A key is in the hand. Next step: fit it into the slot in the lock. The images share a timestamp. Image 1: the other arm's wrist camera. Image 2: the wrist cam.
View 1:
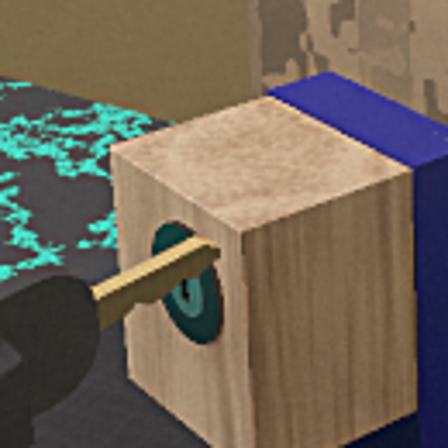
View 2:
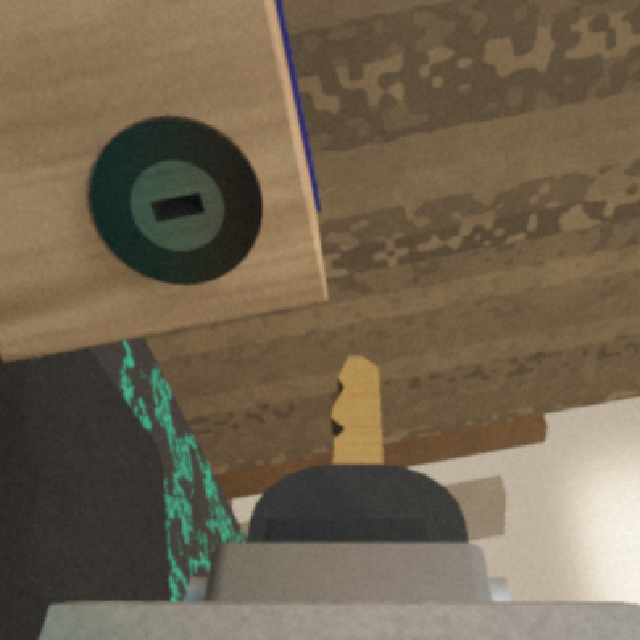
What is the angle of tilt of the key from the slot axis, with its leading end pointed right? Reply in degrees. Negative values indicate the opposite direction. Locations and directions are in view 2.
5
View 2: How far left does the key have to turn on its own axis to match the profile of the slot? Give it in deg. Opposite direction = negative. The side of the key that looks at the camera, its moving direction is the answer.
9
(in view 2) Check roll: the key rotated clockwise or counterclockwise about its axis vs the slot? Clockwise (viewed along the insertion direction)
Clockwise
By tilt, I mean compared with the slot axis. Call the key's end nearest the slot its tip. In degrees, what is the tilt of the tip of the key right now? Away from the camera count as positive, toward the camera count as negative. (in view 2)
-4°
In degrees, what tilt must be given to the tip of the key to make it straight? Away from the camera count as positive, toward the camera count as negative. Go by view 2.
+4°
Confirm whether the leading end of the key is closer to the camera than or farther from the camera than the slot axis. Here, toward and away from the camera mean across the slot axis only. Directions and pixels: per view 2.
Farther
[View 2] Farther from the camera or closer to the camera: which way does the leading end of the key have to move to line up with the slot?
Closer
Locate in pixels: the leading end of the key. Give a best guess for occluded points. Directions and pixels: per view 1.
[215, 248]
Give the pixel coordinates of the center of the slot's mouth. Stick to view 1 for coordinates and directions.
[184, 283]
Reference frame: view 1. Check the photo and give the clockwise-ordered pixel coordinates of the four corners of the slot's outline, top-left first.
[178, 264], [187, 270], [189, 303], [181, 297]
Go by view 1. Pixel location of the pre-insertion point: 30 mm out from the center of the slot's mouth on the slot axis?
[36, 339]
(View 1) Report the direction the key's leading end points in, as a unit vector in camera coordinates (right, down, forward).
[0.73, -0.32, 0.60]
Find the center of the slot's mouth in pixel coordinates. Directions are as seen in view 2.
[177, 207]
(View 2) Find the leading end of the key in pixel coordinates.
[355, 363]
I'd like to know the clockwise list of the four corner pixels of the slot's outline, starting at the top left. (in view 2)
[149, 201], [199, 192], [205, 212], [156, 222]
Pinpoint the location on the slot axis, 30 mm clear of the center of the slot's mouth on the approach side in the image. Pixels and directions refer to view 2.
[157, 310]
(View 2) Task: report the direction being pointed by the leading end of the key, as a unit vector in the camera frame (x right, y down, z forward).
[0.00, -0.69, 0.72]
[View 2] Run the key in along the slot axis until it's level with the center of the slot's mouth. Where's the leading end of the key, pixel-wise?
[351, 337]
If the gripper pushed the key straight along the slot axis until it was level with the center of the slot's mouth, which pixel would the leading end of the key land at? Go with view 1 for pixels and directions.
[254, 234]
